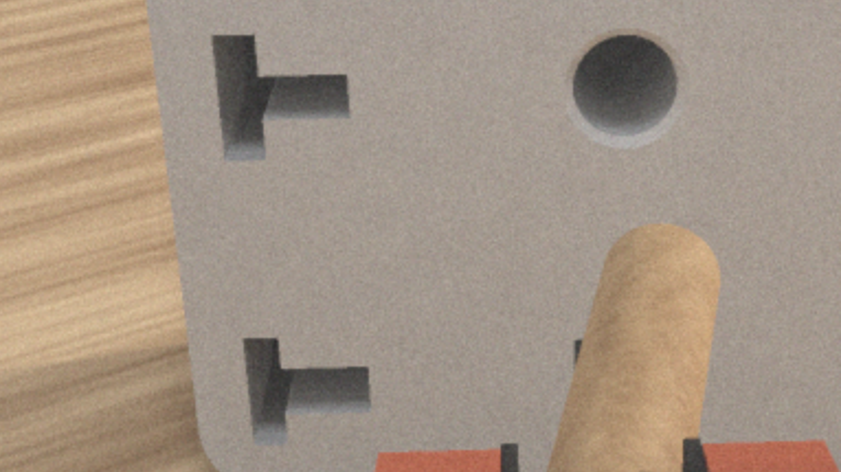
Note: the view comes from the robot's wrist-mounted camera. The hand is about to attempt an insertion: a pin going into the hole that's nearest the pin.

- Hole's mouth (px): [625, 89]
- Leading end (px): [661, 278]
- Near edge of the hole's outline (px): [615, 39]
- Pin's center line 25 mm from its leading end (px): [626, 442]
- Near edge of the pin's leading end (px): [650, 224]
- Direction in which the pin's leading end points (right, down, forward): [0.15, -0.51, 0.85]
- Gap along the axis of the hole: 34 mm
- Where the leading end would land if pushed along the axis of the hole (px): [629, 124]

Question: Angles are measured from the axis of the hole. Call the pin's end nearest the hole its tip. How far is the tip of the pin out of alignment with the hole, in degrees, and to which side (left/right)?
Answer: 10 degrees, right

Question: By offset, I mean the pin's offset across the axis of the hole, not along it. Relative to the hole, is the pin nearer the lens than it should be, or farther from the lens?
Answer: Farther
